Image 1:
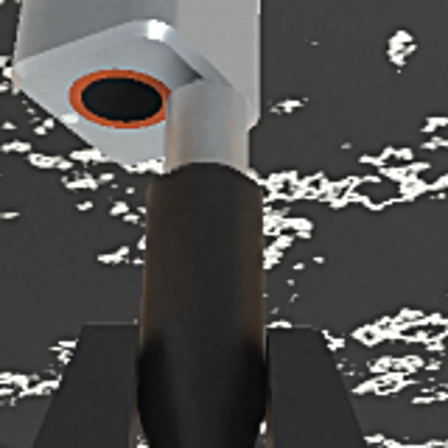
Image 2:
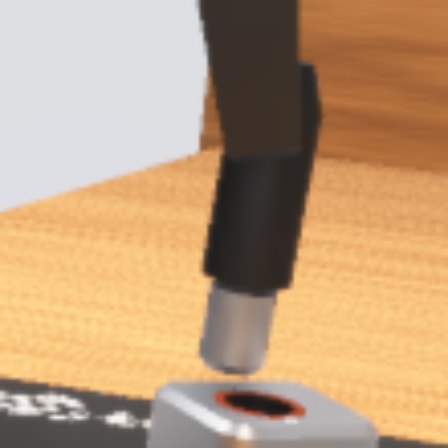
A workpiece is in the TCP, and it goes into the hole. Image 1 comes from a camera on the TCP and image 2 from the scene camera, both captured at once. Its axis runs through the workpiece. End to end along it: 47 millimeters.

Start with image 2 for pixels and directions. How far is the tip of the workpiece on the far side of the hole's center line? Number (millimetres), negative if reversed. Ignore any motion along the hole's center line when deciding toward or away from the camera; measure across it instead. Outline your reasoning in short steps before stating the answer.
Image 2: tip at (229, 369), hole at (259, 404)
Image 1: tip at (206, 95), hole at (121, 100)
Let g be the gap along the axis, d the offset away from image 2's camera, and s the offset to the right in image 2
s ≈ -5.2 mm
In image 2 it looks 4.4 mm out along the axis: 0.97 g + 0.26 d = 4.4
In image 1 it looks 10.4 mm across the axis (right is positive): 1.0 d + 0.04 s = 10.4
Solving: g = 1.7 mm, d = 10.6 mm
Answer: 10.6

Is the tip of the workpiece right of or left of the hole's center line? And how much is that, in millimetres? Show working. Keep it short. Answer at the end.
Tip at (229, 369), hole at (259, 404)
Gap along the axis ≈ 1.8 mm
Pushed straight in, it lands at (227, 380)
Its miss has a component of 35.2 px left
Scale that way ≈ 6.78 px/mm
Offset = 35.2 / 6.78 = 5.2 mm
Answer: Left, 5.2 mm
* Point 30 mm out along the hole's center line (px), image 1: (101, 318)
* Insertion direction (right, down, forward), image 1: [0.04, -0.82, 0.57]
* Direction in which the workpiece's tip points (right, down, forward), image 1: [0.02, -0.83, 0.56]
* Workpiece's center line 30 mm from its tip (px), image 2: (265, 172)
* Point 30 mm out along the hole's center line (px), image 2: (293, 203)
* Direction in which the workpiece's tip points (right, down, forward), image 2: [-0.16, 0.96, 0.23]
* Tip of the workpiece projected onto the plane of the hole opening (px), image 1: (207, 83)
